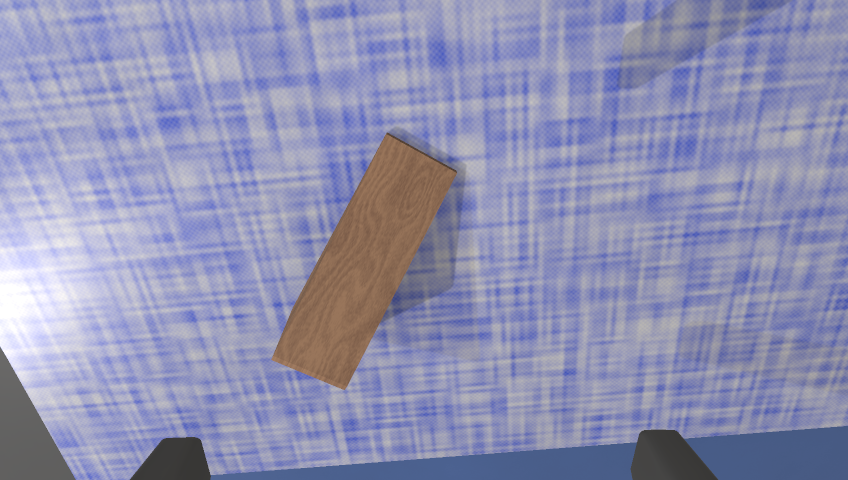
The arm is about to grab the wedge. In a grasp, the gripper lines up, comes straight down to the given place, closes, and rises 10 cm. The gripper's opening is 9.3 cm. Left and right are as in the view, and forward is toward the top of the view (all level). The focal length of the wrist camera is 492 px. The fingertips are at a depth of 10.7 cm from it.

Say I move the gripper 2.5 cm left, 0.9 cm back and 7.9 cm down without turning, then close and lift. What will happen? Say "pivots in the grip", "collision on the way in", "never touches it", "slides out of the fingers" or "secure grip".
secure grip

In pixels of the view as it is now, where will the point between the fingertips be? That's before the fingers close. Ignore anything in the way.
(352, 298)
